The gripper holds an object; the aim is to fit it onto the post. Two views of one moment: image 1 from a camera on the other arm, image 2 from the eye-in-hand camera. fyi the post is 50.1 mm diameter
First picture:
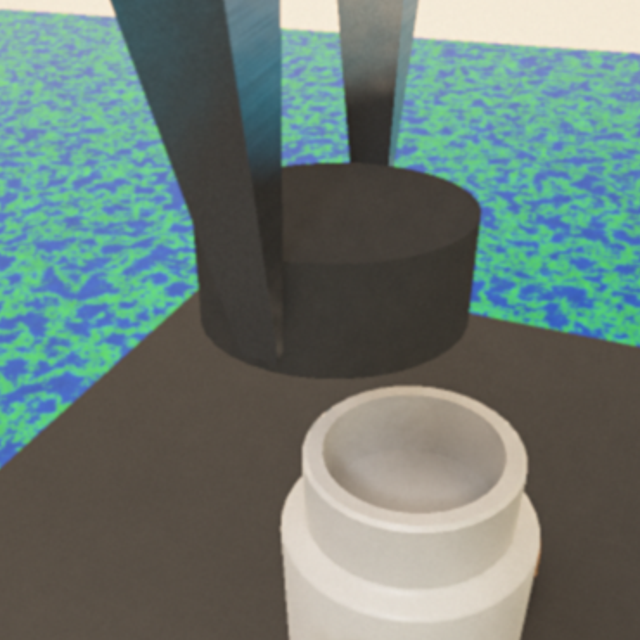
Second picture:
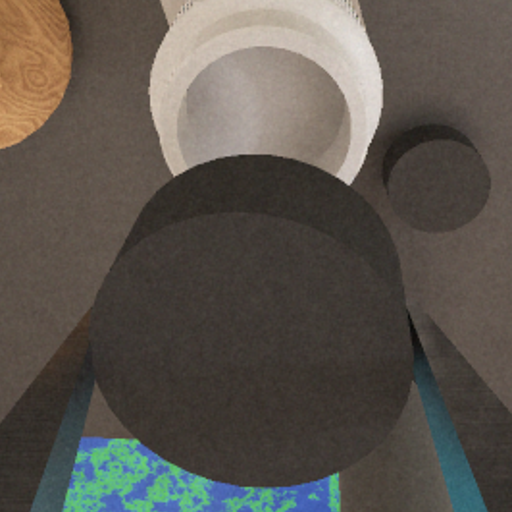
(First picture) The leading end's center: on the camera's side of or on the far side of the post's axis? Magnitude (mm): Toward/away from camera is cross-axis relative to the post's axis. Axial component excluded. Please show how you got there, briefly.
The first picture: leading end at (333, 311), post at (413, 449)
The second picture: leading end at (260, 281), post at (264, 131)
Let g be the gap along the axis, d the offset away from the first picture's camera, and s the offset to the right in the first picture
s ≈ -17.9 mm
In the first picture it looks 27.7 mm out along the axis: 0.76 g + 0.65 d + 0.04 s = 27.7
In the second picture it looks 0.8 mm across the axis (right is positive): -0.93 d - 0.37 s = 0.8
Solving: g = 32.0 mm, d = 6.3 mm
Final answer: far side, 6.3 mm
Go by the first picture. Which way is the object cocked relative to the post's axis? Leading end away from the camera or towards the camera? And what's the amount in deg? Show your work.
Leading end at (333, 311)
20 mm back along its center line: (334, 217)
If it were straight, that would be at (332, 221)
The difference has a component of 3.5 px away from the camera
At about 2.26 px/mm, that's 3.5 / 2.26 = 1.5 mm
Its rear end leans asin(1.5 / 20) = 4° that way, so its leading end points towards the camera
Final answer: towards, 4°
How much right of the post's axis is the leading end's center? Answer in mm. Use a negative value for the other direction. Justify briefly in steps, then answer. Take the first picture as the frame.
Leading end at (333, 311), post at (413, 449)
Gap along the axis ≈ 32.0 mm
Pushed straight on, it lands at (334, 429)
Its miss has a component of 78.5 px left
Scale that way ≈ 4.38 px/mm
Offset = 78.5 / 4.38 = 17.9 mm
Final answer: -17.9
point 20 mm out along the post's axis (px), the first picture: (417, 376)
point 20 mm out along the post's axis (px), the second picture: (262, 168)
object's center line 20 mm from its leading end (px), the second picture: (248, 349)
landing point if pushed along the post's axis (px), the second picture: (263, 203)
